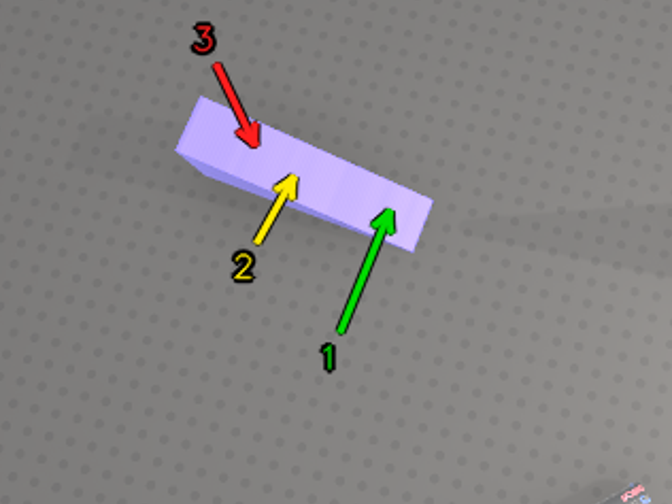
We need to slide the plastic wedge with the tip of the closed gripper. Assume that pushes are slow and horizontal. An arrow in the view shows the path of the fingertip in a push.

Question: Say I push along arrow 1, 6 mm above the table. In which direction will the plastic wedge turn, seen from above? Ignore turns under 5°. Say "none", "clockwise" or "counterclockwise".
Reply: counterclockwise
